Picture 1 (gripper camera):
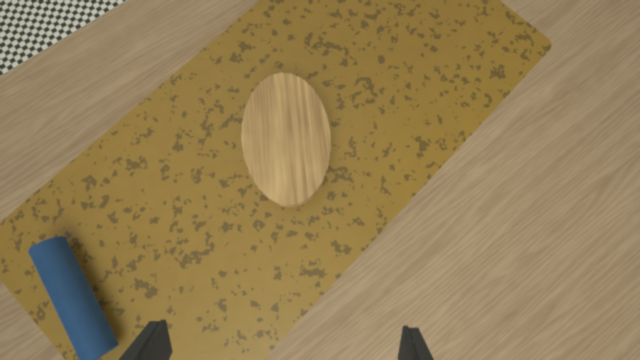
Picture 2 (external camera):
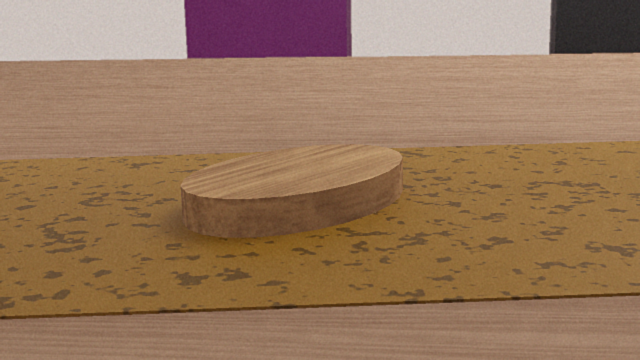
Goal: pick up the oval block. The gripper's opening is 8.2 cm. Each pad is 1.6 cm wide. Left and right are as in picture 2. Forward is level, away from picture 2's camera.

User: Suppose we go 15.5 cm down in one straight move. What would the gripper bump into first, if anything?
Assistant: The table
